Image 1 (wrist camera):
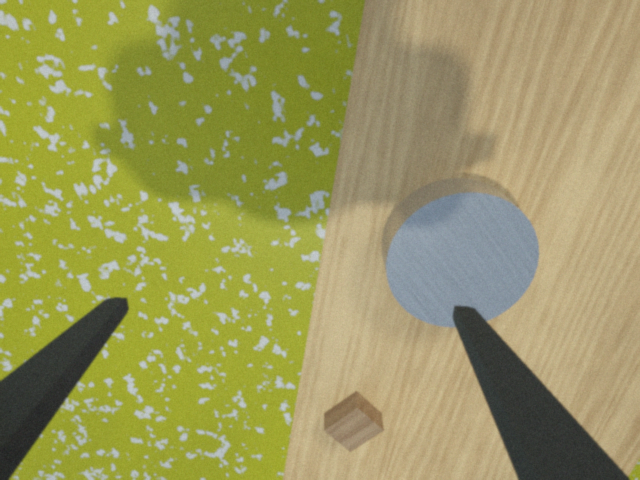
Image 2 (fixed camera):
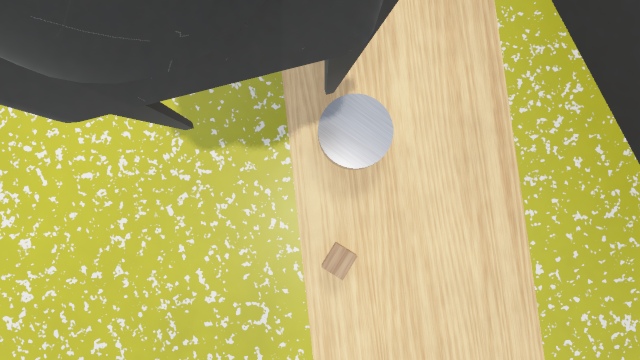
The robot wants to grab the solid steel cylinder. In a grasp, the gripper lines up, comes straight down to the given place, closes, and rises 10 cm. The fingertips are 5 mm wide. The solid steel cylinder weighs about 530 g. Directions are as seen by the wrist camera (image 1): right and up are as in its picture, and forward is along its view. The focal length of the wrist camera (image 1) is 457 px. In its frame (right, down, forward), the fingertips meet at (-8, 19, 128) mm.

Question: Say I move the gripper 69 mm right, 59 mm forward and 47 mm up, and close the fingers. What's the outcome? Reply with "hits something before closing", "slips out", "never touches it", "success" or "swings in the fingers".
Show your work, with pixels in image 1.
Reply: Open fingertips: (357, 168) and (581, 172)
Their height above the table: 14 mm
Way in: clear.
Between the pads: nothing. They close 5 mm to the side of it.
Answer: never touches it
